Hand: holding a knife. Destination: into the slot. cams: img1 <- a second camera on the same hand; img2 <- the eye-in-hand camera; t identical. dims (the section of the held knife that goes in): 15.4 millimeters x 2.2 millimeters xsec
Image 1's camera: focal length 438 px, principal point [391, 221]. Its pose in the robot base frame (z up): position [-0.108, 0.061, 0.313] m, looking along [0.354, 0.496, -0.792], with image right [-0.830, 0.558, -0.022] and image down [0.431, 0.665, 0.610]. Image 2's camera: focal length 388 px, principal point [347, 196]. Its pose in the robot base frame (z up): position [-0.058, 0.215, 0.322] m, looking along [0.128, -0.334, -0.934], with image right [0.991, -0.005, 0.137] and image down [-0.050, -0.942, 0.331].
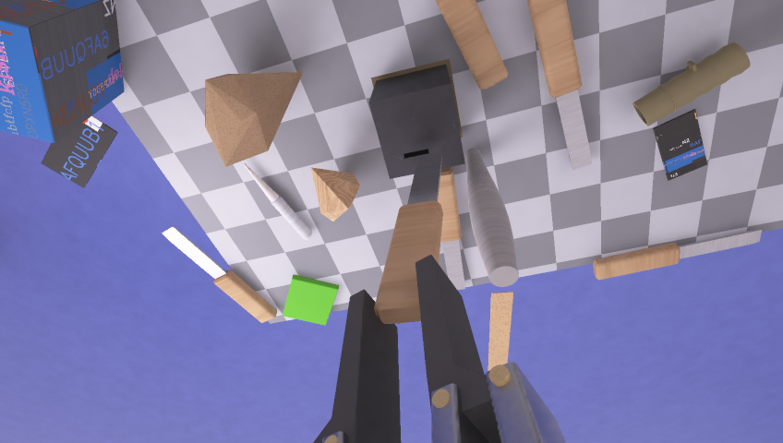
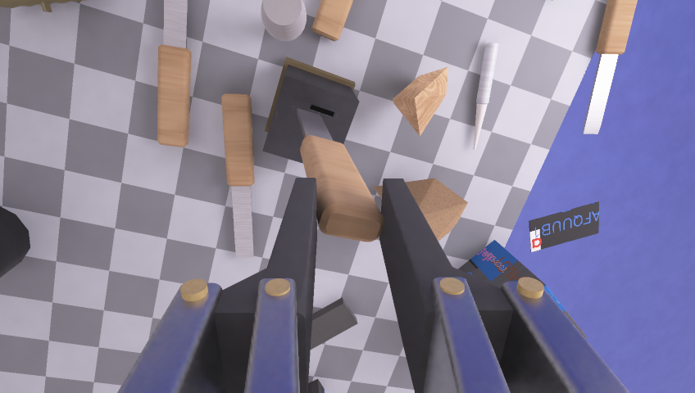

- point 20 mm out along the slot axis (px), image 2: [323, 118]
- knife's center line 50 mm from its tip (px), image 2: [317, 137]
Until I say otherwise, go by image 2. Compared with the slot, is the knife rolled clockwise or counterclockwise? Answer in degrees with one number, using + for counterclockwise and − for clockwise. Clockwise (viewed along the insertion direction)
1.4
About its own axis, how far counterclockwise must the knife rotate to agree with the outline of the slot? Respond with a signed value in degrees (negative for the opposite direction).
-1.4
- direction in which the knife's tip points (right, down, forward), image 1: [0.15, -0.54, 0.83]
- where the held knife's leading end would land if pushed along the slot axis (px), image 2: [307, 108]
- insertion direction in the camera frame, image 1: [0.05, -0.52, 0.85]
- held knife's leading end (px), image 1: [430, 155]
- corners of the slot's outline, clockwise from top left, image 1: [403, 154], [428, 149], [429, 153], [404, 158]
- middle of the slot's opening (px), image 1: [416, 153]
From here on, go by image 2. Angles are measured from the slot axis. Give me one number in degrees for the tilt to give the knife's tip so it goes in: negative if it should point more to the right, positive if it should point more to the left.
-5.5°
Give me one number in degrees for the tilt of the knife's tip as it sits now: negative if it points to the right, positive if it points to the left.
+5.5°
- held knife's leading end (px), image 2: [308, 112]
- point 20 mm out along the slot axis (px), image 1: [416, 166]
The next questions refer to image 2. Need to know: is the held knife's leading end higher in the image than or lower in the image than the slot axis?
higher
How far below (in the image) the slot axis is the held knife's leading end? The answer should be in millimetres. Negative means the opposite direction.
-2
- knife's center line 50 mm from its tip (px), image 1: [424, 193]
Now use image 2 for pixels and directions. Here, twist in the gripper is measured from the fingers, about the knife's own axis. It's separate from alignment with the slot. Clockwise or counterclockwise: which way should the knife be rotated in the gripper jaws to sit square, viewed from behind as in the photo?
Counterclockwise
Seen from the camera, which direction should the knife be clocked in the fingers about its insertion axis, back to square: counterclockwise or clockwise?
counterclockwise
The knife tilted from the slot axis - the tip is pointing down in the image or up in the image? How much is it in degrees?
up, 1.8°
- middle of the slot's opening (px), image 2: [322, 110]
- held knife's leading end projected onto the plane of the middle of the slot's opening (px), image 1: [430, 148]
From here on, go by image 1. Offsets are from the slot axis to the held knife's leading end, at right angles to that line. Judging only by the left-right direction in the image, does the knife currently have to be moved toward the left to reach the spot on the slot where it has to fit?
Yes
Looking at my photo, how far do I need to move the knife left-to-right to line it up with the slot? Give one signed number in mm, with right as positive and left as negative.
-9 mm
